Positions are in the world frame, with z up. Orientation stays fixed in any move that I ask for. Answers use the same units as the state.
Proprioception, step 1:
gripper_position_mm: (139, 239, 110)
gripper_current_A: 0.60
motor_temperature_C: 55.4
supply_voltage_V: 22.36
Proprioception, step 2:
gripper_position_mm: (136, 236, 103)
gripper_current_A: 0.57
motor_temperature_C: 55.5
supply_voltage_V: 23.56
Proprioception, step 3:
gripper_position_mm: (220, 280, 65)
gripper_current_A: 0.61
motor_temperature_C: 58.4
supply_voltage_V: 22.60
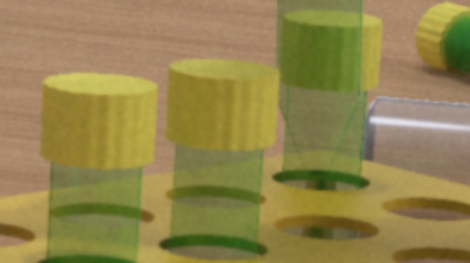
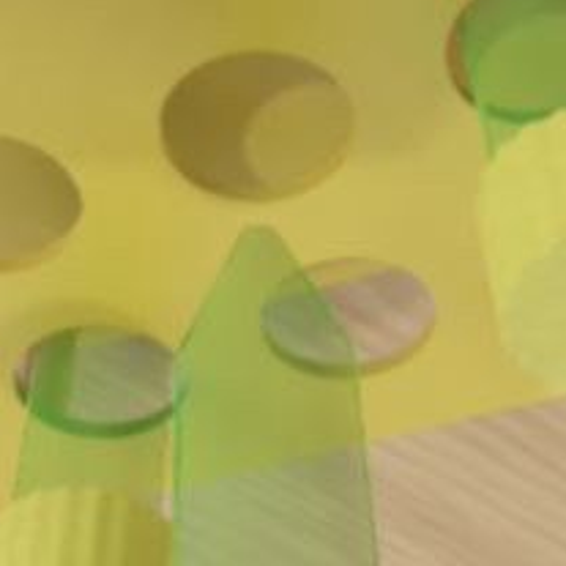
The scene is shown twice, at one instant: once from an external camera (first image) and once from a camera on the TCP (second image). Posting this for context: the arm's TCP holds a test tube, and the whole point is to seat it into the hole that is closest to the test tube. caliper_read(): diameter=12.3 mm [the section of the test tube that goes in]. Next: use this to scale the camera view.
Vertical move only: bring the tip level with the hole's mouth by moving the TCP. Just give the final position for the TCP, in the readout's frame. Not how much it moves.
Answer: (220, 280, 58)

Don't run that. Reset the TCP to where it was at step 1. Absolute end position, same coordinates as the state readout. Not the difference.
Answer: (139, 239, 110)

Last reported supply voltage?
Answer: 22.60 V
